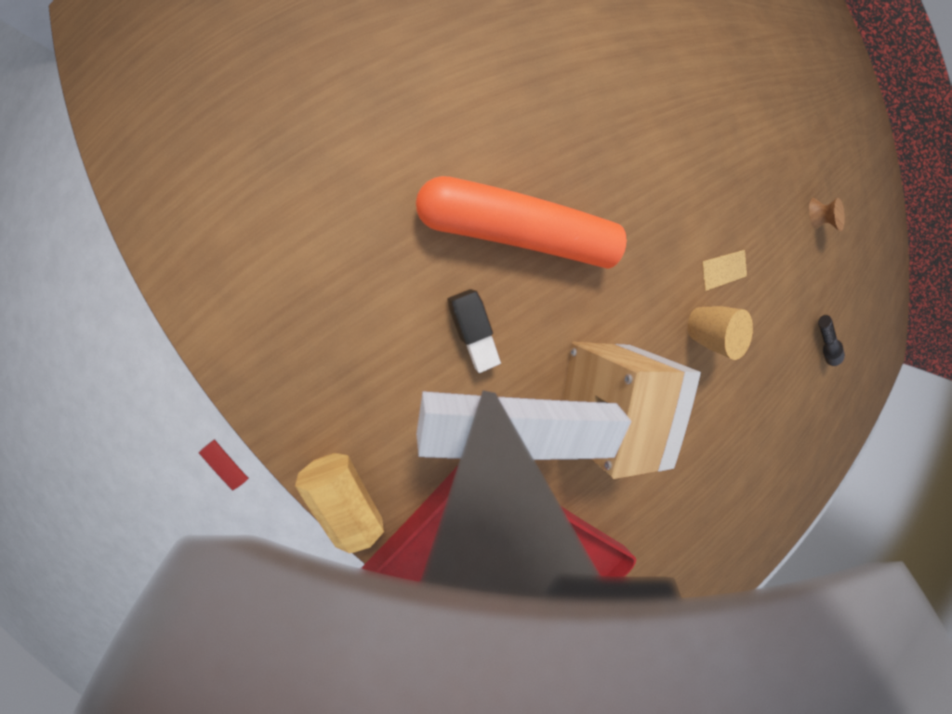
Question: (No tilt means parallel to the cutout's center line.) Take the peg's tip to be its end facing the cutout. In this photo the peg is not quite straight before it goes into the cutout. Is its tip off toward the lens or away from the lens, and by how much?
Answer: Toward the lens, 2°

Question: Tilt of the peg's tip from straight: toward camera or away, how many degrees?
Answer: Toward, 2°

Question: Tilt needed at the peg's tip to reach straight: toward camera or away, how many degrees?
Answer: Away, 2°

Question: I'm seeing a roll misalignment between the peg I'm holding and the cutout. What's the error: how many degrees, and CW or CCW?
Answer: 12° CW

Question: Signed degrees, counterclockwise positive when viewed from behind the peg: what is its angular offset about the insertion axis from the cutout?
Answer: -12

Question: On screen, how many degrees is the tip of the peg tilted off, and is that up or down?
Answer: 4°, down

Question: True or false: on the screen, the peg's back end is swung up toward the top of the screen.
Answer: True

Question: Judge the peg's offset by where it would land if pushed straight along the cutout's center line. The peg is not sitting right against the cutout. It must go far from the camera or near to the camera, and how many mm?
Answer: Far from the camera, by 30.4 mm.

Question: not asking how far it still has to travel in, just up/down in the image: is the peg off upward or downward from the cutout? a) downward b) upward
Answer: a

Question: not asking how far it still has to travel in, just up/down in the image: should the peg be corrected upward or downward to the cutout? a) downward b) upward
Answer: b
